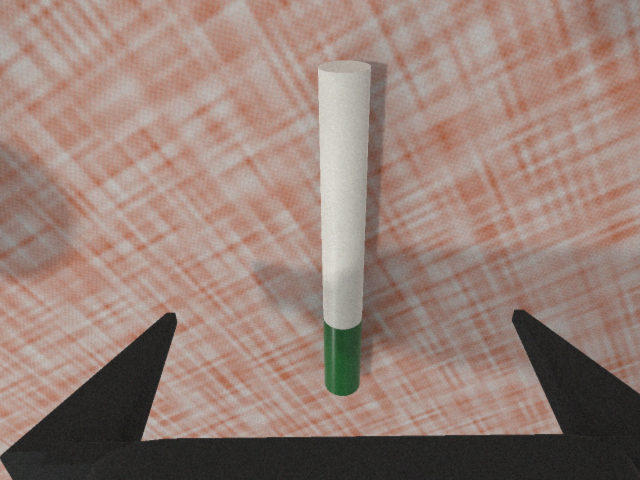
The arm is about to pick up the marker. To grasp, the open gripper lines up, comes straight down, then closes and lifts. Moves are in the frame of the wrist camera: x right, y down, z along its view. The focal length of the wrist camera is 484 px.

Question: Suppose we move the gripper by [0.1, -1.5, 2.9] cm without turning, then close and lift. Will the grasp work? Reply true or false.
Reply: true

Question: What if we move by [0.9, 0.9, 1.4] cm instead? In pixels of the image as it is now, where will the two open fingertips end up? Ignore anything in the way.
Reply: [214, 335] and [523, 332]

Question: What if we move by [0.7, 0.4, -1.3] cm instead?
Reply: [187, 339] and [554, 336]

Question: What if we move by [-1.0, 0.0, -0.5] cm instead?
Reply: [139, 320] and [487, 317]

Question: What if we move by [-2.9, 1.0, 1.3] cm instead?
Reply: [104, 339] and [416, 336]

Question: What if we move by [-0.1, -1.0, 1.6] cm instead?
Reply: [187, 283] and [493, 280]
